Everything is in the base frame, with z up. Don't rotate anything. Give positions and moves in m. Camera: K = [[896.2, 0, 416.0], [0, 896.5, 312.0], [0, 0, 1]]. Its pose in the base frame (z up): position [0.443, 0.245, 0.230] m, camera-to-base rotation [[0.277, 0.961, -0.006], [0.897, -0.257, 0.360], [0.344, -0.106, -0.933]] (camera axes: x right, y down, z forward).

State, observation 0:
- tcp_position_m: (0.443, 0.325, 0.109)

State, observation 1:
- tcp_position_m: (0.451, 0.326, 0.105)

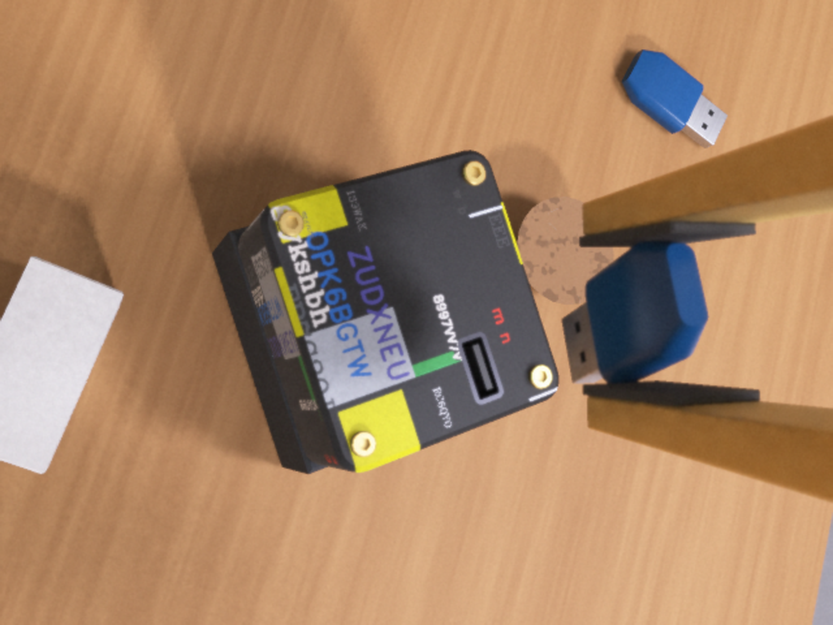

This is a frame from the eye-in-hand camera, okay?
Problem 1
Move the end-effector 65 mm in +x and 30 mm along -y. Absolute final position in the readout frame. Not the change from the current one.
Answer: (0.516, 0.296, 0.105)
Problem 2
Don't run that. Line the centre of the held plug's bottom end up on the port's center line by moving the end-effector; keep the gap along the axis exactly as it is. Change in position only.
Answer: (0.000, -0.005, 0.000)
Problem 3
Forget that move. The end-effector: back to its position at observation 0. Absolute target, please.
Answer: (0.443, 0.325, 0.109)
